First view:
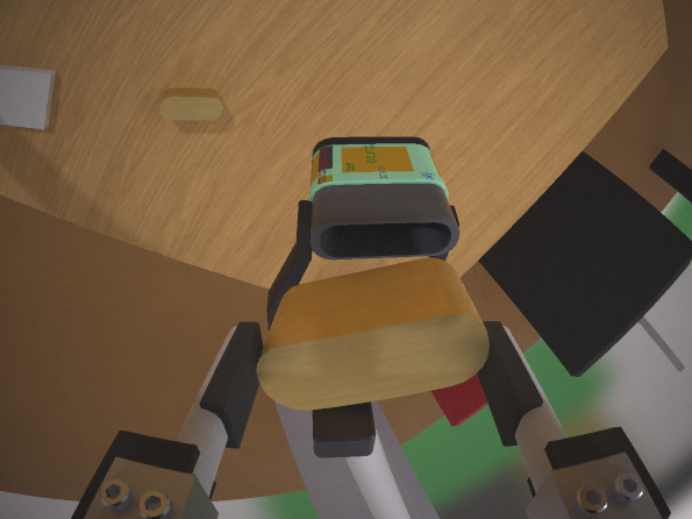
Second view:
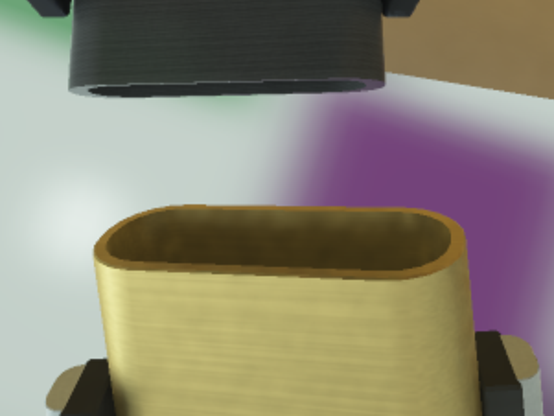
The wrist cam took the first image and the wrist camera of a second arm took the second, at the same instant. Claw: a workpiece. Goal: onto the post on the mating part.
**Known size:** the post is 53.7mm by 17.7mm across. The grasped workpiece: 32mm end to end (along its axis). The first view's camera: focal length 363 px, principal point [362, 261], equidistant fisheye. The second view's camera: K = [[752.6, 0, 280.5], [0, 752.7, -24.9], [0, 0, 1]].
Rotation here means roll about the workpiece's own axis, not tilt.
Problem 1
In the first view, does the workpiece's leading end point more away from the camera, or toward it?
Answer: away
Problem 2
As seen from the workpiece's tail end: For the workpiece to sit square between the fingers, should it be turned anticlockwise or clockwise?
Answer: clockwise
